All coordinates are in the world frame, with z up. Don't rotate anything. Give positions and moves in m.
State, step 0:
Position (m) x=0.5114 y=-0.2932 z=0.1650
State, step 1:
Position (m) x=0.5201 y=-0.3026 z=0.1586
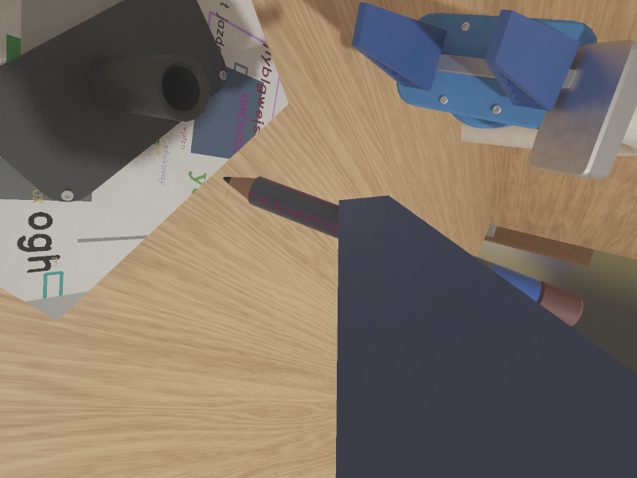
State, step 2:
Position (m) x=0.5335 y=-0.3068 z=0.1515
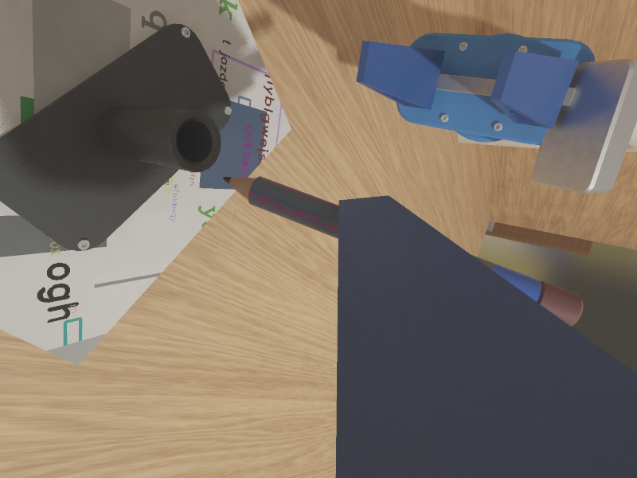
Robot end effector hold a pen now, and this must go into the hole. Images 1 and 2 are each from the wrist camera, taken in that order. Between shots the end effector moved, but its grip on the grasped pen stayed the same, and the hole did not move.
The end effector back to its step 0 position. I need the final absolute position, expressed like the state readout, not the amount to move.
x=0.5114 y=-0.2932 z=0.1650
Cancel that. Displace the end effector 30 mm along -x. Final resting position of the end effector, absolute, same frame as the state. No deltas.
x=0.5035 y=-0.3068 z=0.1515
